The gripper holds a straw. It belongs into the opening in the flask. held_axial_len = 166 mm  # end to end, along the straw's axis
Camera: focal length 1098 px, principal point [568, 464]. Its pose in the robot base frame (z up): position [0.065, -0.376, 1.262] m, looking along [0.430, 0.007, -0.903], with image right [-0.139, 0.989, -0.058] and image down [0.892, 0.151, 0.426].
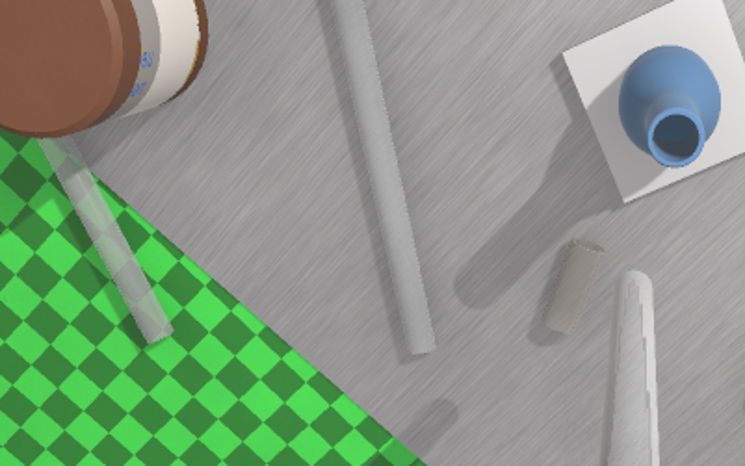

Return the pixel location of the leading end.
[633, 289]
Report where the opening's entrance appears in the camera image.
[675, 138]
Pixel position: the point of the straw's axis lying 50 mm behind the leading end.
[631, 351]
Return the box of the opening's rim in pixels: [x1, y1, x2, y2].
[652, 114, 699, 162]
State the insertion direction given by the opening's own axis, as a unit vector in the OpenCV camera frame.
[0.06, -0.43, 0.90]
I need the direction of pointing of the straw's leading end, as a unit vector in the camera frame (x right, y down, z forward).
[0.06, -0.41, 0.91]
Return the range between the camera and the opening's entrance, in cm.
27.9 cm
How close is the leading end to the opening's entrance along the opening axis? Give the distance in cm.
Hard to tell from nearly end-on: roughly 0 to 2.7 cm. A look from the side would help.
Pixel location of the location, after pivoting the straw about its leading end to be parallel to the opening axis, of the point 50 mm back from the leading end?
[631, 355]
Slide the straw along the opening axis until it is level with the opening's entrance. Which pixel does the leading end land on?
[633, 286]
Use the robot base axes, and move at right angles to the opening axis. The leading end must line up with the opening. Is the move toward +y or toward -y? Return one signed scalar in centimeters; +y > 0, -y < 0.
+0.4
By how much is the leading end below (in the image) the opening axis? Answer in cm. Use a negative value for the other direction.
+3.7
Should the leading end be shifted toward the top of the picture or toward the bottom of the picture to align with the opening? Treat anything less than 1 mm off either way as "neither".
Up
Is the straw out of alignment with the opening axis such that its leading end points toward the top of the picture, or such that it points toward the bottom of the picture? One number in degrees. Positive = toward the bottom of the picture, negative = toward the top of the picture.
+1
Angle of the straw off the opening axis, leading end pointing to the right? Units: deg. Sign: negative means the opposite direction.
0
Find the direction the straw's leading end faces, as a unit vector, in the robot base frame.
[0.02, 0.00, -1.00]
